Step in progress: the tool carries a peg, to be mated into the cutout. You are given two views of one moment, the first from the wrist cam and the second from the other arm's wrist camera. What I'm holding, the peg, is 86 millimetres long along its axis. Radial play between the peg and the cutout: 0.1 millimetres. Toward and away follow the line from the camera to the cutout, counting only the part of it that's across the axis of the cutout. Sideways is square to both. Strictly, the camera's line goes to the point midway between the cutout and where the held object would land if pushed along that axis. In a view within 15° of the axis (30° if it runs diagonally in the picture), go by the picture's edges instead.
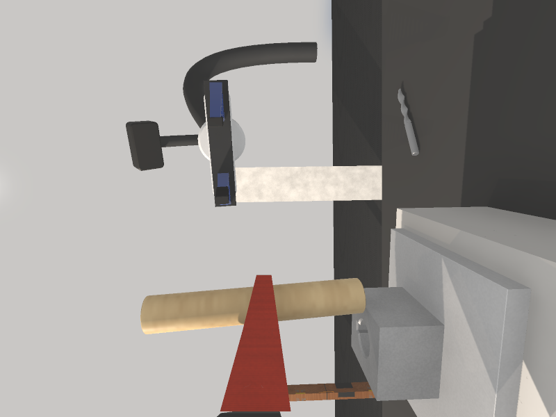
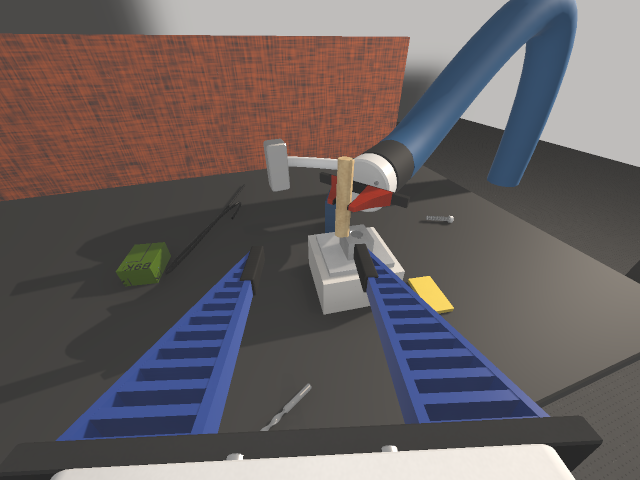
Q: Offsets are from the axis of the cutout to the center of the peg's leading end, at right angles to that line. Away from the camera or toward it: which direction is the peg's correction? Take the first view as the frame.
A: Away from the camera.
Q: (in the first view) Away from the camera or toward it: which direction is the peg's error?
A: Toward the camera.
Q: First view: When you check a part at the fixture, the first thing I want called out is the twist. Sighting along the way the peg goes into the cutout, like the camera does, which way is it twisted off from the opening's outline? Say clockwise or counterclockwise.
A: counterclockwise
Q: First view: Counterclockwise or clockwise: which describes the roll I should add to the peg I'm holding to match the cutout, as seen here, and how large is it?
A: Clockwise, 42°.
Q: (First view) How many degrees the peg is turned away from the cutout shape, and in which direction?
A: 42° counterclockwise
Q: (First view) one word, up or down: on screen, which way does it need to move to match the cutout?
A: down
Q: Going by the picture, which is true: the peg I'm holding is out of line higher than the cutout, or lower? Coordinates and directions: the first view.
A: higher
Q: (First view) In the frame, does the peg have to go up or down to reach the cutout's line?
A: It has to go down in the frame.
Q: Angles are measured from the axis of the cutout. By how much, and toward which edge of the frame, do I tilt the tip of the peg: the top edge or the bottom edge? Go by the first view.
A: 4° toward the bottom edge
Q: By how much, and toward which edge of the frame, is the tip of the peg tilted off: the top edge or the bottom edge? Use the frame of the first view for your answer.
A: 4° toward the top edge
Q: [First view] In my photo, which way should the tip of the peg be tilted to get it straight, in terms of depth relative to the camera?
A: Toward the camera
